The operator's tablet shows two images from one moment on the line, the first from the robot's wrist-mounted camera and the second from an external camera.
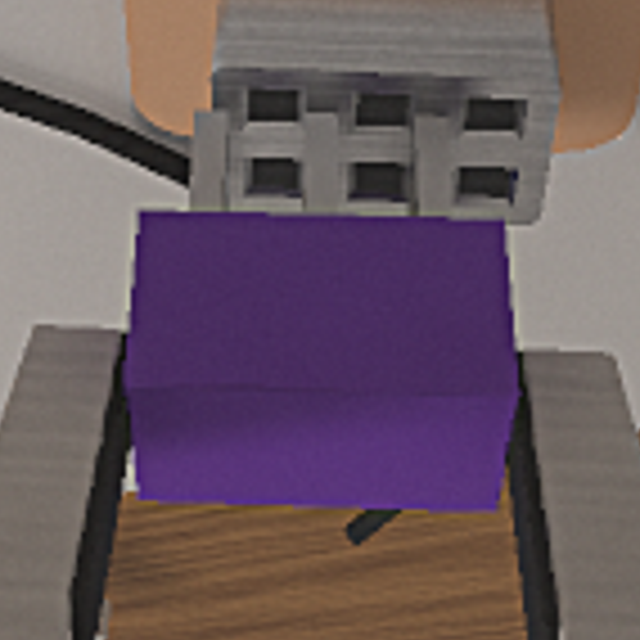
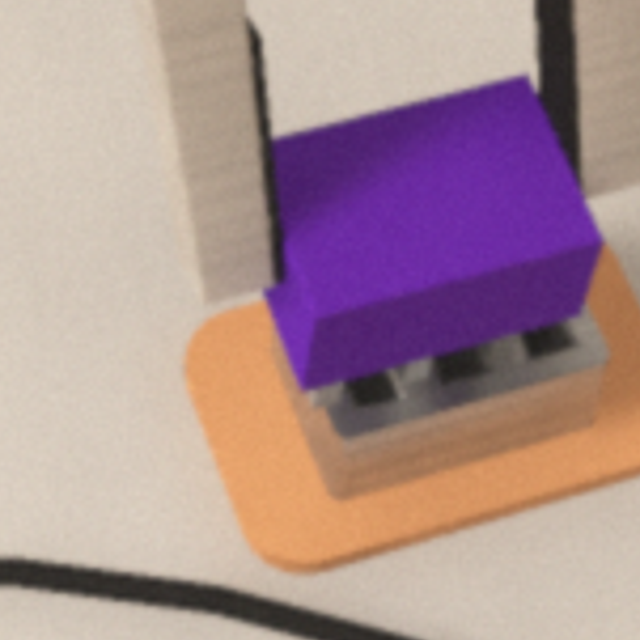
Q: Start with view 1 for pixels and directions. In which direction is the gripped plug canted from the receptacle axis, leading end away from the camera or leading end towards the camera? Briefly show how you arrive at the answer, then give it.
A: Leading end at [319, 154]
30 mm back along its center line: [318, 406]
If it were straight, that would be at [311, 396]
The difference has a component of 10.1 px away from the camera
At about 5.37 px/mm, that's 10.1 / 5.37 = 1.9 mm
Its rear end leans asin(1.9 / 30) = 4° that way, so its leading end points towards the camera
Answer: Towards
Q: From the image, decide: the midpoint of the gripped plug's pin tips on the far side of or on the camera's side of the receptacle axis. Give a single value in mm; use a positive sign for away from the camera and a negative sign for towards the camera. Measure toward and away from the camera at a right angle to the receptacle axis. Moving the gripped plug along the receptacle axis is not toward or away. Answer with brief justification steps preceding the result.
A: View 1: leading end at [319, 154], receptacle at [380, 149]
View 2: leading end at [393, 329], receptacle at [441, 318]
Let g be the gap along the axis, d the offset away from view 1's camera, and s the offset to the right in view 1
s ≈ -6.9 mm
In view 1 it looks 0.7 mm out along the axis: 0.79 g + 0.62 d + 0.01 s = 0.7
In view 2 it looks -2.4 mm out along the axis: 0.53 g - 0.74 d + 0.42 s = -2.4
Solving: g = 1.0 mm, d = 0.0 mm
Answer: 0.0
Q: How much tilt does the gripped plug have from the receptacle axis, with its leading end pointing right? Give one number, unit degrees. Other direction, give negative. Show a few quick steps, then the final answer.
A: Leading end at [319, 154]
30 mm back along its center line: [318, 406]
If it were straight, that would be at [311, 396]
The difference has a component of 6.7 px right
At about 10.04 px/mm, that's 6.7 / 10.04 = 0.7 mm
Its rear end leans asin(0.7 / 30) = 1° that way, so its leading end points left
Answer: -1
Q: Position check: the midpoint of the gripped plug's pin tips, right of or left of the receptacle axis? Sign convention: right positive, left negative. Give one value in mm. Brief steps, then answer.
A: Leading end at [319, 154], receptacle at [380, 149]
Gap along the axis ≈ 1.0 mm
Pushed straight in, it lands at [319, 147]
Its miss has a component of 61.0 px left
Scale that way ≈ 8.9 px/mm
Offset = 61.0 / 8.9 = 6.9 mm
Answer: -6.9
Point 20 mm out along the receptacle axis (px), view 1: [381, 303]
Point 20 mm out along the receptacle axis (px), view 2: [453, 233]
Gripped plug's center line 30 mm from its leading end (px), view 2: [420, 211]
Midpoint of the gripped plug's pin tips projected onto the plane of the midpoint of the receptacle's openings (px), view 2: [392, 333]
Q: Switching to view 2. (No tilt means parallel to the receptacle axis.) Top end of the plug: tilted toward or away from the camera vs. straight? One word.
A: toward
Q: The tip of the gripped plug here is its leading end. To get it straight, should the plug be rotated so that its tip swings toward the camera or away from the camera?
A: Toward the camera
